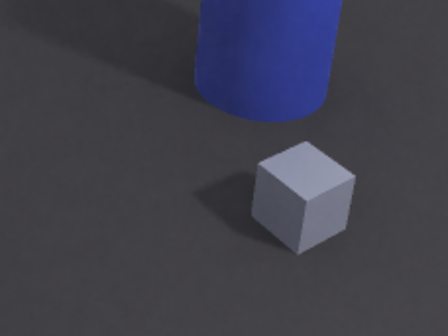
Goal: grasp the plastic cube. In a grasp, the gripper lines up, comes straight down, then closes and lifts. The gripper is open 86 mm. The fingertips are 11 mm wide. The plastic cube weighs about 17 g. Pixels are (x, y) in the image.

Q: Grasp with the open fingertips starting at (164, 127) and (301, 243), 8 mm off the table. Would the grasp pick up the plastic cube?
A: No.
